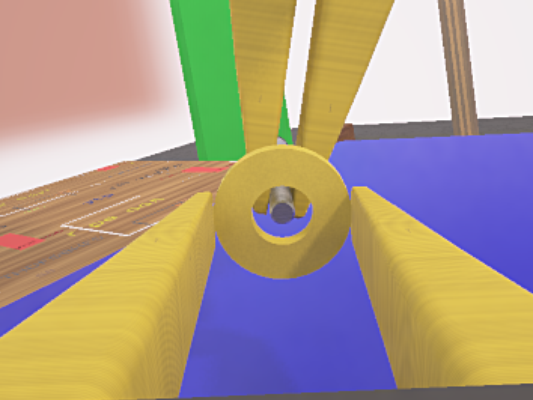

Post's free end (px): [282, 213]
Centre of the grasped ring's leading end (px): [282, 209]
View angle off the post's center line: 21°
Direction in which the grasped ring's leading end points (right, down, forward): [-0.02, -0.20, 0.98]
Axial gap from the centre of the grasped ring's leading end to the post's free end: 1.2 mm
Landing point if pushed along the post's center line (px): [282, 207]
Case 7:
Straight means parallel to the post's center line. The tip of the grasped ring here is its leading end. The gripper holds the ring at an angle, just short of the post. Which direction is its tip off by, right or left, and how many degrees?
Right, 3 degrees
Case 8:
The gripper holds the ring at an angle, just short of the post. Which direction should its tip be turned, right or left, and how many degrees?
Left, 3 degrees
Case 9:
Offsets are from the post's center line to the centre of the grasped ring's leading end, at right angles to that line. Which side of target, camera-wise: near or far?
Near.
